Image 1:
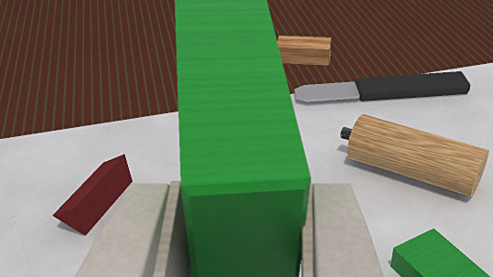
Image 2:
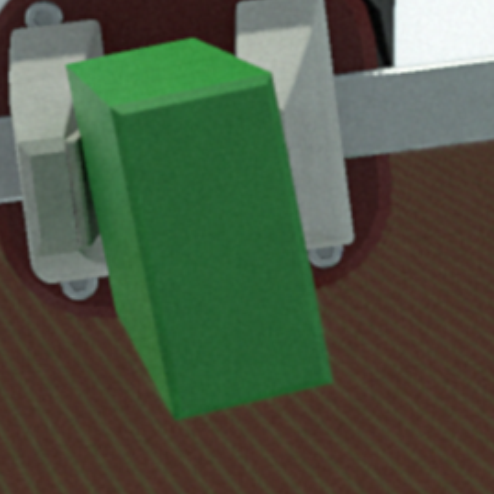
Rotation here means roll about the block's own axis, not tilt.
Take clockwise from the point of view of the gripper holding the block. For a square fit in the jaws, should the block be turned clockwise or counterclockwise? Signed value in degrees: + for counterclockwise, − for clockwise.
4
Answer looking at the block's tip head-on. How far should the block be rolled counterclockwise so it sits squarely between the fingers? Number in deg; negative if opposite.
-4
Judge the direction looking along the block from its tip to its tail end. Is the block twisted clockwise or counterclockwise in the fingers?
counterclockwise
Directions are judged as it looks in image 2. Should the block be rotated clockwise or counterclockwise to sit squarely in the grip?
clockwise
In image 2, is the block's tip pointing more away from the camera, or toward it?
toward
